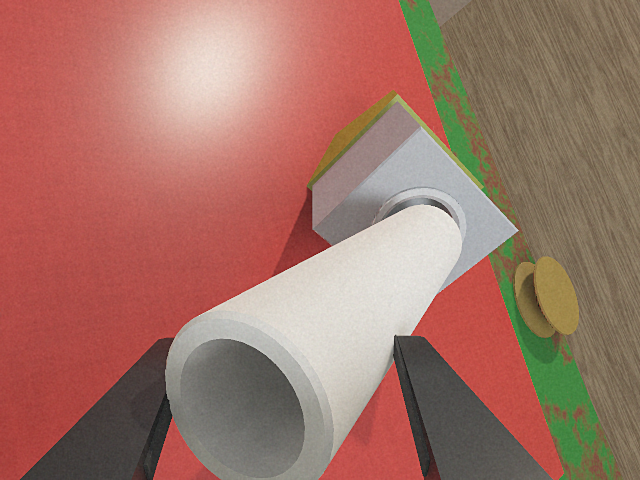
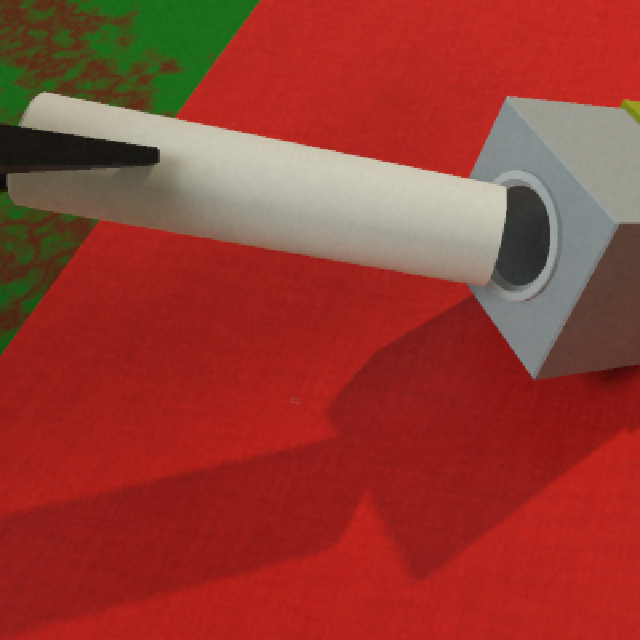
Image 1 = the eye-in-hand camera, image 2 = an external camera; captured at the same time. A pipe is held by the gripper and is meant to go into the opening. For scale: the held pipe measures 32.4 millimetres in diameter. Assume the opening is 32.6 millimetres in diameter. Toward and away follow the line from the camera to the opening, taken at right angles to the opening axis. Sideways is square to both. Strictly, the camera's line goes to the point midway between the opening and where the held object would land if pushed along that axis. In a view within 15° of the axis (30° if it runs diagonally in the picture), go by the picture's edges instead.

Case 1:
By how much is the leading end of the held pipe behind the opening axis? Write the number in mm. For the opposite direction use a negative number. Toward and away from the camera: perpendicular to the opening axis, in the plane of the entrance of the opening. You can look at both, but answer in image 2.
0.0

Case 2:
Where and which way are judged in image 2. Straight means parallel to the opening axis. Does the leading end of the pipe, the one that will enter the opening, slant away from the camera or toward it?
toward

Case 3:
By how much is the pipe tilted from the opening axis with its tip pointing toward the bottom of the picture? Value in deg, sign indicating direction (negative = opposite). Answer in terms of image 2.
12
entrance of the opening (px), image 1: (418, 233)
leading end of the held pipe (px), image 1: (422, 242)
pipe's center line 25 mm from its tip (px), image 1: (407, 255)
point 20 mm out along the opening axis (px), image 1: (429, 255)
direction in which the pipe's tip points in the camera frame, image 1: [0.43, -0.20, 0.88]
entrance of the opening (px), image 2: (513, 235)
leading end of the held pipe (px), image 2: (493, 235)
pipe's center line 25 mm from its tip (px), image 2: (414, 221)
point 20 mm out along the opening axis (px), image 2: (462, 236)
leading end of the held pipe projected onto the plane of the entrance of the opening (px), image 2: (513, 235)
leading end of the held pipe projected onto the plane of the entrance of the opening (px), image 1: (418, 233)
